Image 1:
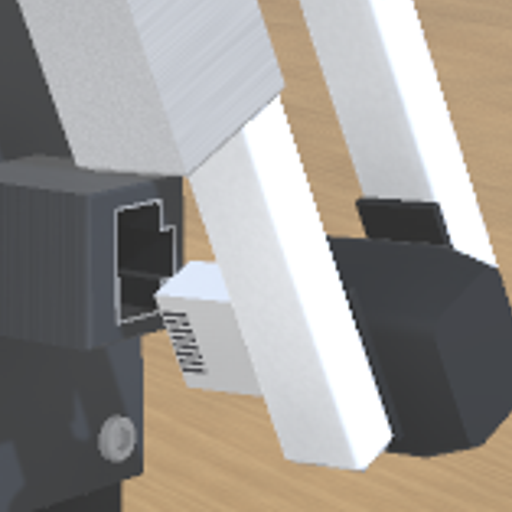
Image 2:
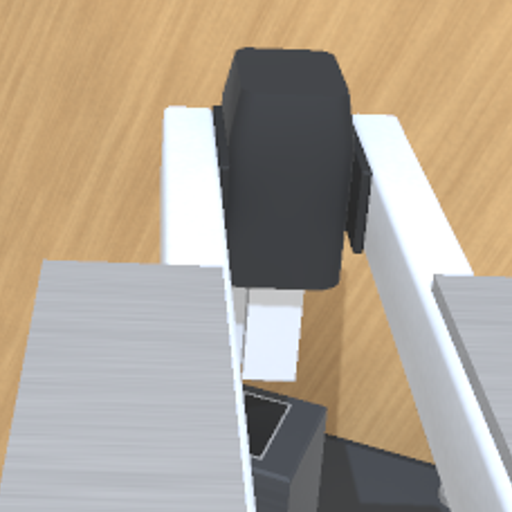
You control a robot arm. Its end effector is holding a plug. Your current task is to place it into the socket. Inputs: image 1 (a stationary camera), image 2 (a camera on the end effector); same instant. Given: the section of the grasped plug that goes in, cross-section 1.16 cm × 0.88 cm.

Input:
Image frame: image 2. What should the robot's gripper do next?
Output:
Swing the plug's tail end 3 deg away from the viewer, pivoting on its tip. Turn it 23 deg clockwise, as seen from its tail end. Shift the plug 1.3 mm to the left and 5.9 mm toward the viewer. Then guide it straight in.
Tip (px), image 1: (187, 323)
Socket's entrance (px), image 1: (138, 261)
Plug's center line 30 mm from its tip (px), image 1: (407, 347)
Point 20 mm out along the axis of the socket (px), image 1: (282, 283)
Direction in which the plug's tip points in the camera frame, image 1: [-0.78, 0.07, 0.62]
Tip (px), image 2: (264, 354)
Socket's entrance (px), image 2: (249, 423)
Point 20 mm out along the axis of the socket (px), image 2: (260, 282)
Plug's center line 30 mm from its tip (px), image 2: (283, 145)
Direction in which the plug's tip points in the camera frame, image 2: [-0.04, 0.94, 0.35]
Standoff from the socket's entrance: 6.5 mm
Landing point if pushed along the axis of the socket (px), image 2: (261, 397)
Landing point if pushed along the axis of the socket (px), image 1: (141, 315)
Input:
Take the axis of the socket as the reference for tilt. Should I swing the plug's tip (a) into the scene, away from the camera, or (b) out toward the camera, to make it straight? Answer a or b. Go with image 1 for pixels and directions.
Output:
b
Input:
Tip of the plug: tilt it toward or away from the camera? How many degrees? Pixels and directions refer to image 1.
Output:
Toward, 2°
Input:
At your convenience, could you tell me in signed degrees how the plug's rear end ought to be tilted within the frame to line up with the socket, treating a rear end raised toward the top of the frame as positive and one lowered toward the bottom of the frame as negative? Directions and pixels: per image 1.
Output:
-2°
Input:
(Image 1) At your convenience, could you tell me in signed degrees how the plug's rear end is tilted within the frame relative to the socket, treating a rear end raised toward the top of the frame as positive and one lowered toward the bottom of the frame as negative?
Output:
+2°
